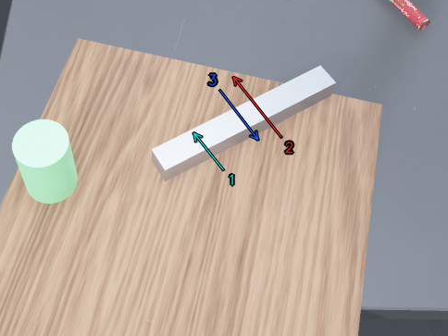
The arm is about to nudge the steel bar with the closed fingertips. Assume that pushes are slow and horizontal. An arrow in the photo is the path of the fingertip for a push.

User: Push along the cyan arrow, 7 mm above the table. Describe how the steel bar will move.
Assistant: It slides, and turns clockwise by about 20° (seen from above).
